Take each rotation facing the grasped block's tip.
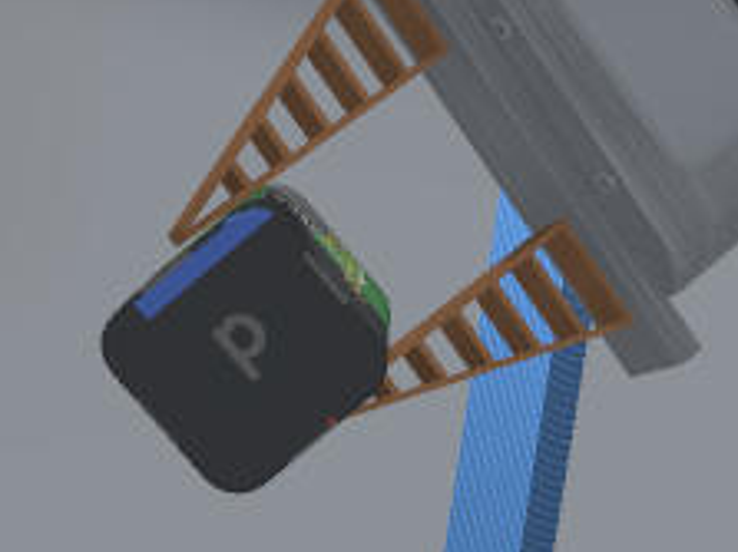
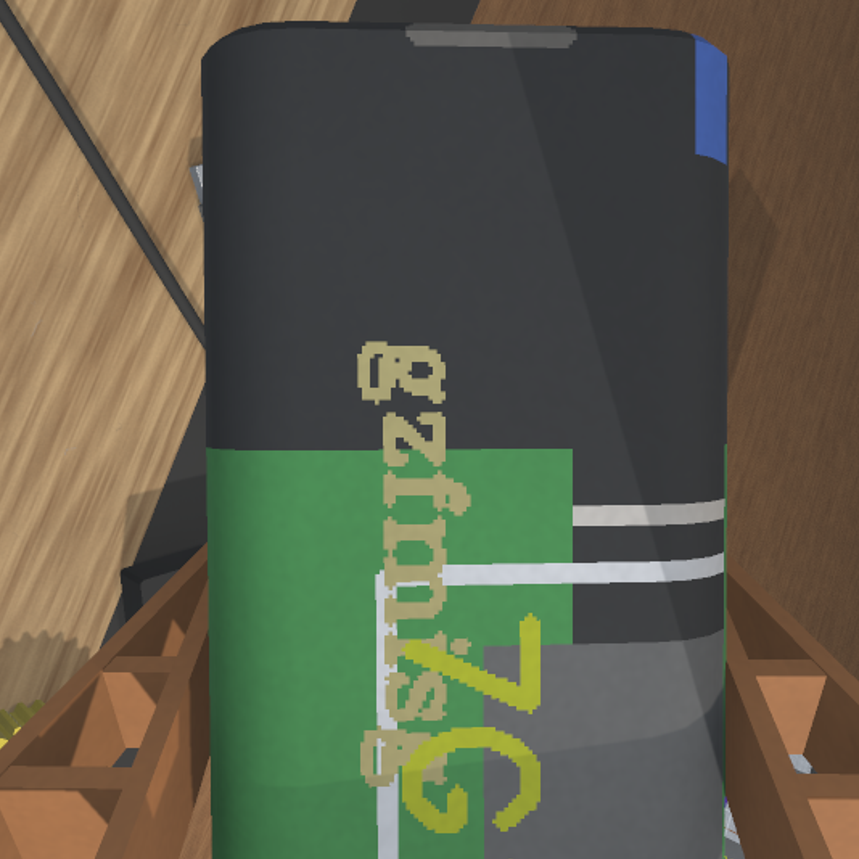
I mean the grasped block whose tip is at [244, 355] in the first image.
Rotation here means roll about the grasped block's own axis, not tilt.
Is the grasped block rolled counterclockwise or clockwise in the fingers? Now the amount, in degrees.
5° counterclockwise
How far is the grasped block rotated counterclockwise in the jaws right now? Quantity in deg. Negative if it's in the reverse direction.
+5
